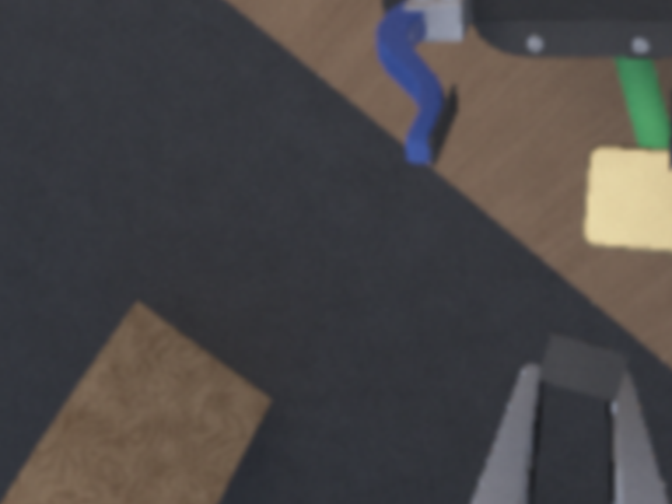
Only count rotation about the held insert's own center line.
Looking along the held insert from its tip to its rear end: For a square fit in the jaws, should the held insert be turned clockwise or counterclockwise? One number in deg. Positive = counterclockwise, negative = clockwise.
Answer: -14

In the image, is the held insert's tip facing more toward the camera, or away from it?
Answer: away
